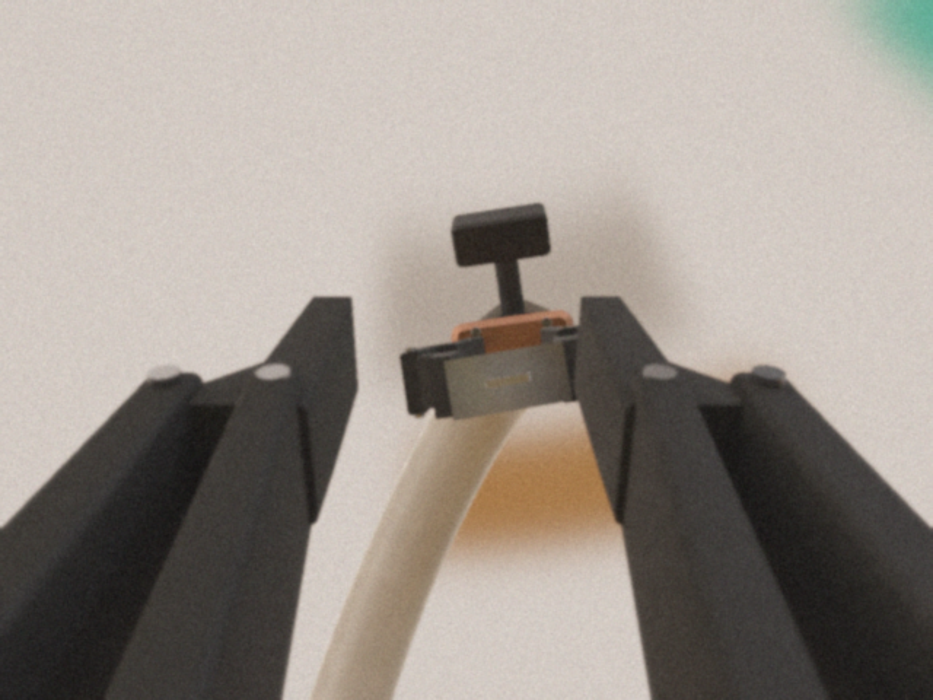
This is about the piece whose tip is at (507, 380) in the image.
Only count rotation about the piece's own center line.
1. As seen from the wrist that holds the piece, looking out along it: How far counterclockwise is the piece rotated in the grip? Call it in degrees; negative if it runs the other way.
-2
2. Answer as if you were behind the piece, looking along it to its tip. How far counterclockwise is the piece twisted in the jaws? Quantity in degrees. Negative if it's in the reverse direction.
-2
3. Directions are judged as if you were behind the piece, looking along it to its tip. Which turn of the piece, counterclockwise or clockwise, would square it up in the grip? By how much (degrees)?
counterclockwise, 2 degrees
